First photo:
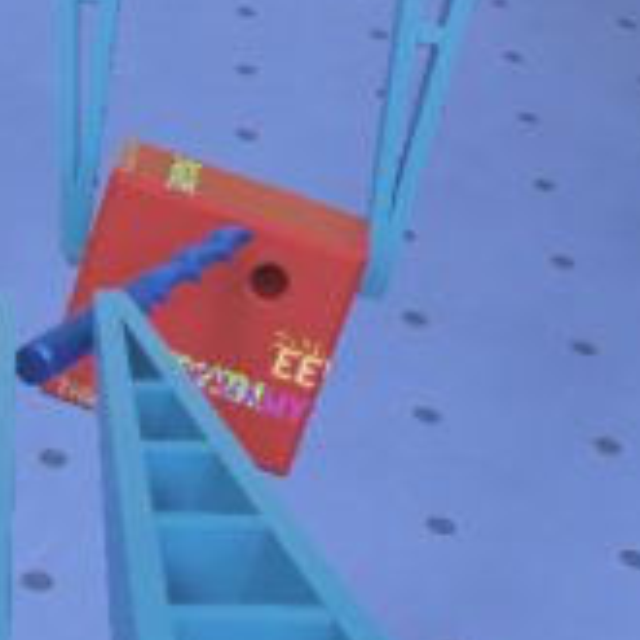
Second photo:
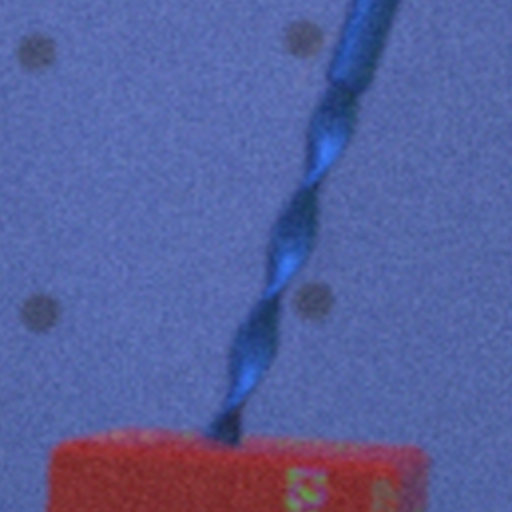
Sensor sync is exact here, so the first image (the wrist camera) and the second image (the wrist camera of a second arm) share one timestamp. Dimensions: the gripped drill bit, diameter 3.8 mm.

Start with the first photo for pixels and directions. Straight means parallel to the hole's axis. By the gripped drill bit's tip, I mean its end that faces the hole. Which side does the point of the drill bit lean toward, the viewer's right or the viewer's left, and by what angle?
The viewer's right, 15.9°
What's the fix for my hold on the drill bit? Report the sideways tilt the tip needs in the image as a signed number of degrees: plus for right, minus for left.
-15.9°
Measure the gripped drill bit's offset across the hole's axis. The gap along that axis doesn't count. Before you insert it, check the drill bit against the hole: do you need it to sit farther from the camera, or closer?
Farther
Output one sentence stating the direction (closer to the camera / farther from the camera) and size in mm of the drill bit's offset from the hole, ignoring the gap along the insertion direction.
The drill bit is 5 mm closer to the camera.
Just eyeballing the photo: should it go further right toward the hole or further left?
It should go further right.
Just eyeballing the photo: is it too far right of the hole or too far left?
It's too far left.
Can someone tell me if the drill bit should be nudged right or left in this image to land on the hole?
It should be nudged right.
